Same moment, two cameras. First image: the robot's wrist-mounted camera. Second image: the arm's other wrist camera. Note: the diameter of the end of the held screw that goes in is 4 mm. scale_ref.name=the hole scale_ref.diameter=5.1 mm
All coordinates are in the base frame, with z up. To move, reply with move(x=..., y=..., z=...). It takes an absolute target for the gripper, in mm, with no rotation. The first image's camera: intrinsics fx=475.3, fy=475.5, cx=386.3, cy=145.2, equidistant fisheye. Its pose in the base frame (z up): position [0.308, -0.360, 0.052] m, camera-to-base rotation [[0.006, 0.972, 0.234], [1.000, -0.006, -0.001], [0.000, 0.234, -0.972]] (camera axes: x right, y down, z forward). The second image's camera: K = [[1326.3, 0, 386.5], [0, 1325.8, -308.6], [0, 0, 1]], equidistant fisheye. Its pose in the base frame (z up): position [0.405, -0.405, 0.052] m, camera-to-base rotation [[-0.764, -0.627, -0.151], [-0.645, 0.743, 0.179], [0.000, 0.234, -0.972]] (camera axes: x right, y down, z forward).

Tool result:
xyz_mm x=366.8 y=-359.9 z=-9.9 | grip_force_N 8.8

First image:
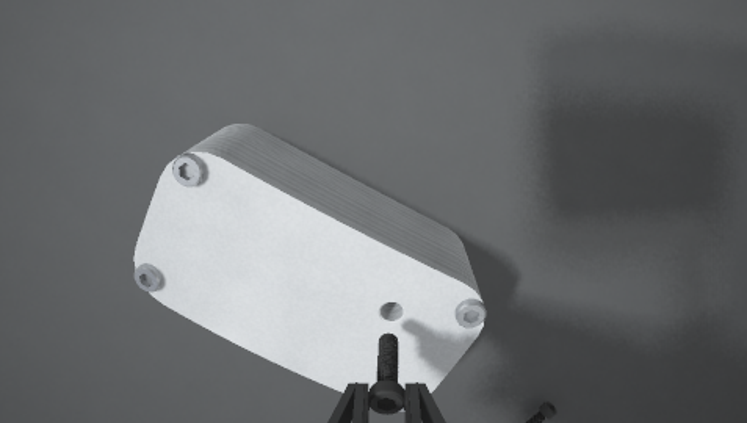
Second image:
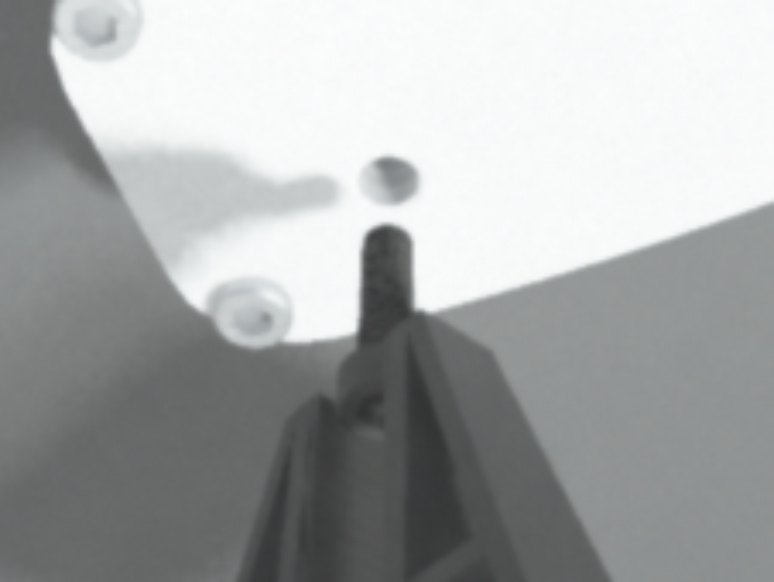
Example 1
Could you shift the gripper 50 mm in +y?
move(x=366.8, y=-309.9, z=-9.9)

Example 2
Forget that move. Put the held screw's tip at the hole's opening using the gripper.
move(x=366.1, y=-359.1, z=-19.0)
